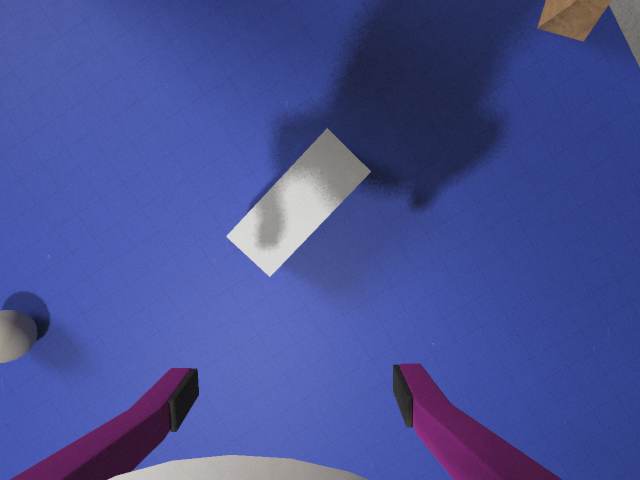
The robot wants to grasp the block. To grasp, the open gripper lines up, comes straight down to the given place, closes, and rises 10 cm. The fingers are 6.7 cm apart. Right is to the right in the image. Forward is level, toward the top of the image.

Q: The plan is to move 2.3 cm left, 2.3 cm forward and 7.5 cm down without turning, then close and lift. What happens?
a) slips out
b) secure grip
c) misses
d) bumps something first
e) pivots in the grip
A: c

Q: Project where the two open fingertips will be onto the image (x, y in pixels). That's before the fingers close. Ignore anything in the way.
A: [199, 271] and [323, 269]
